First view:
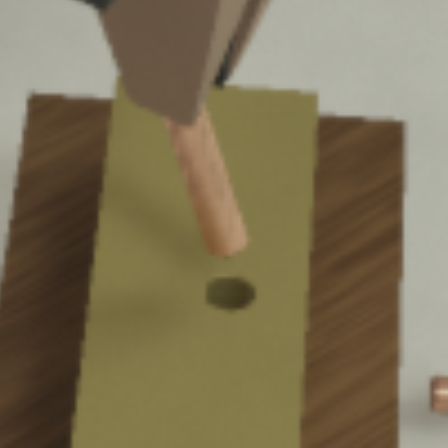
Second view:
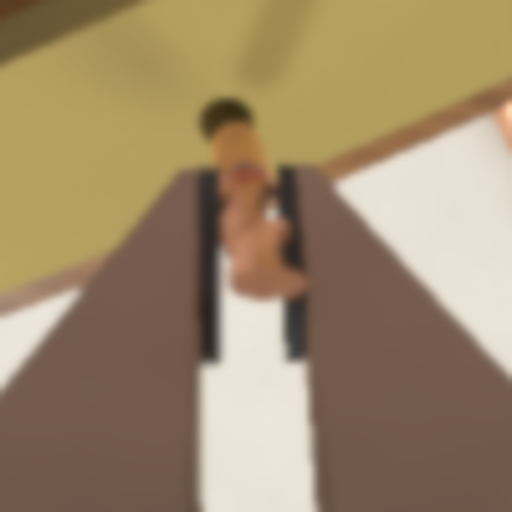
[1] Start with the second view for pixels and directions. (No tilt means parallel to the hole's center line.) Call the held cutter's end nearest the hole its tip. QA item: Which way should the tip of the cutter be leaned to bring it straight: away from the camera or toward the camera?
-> The tip should be leaned 20° toward the camera.
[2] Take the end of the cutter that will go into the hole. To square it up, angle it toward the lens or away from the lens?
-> Toward the lens
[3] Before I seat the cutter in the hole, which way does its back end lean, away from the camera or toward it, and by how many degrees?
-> Toward the camera, by 20 degrees.
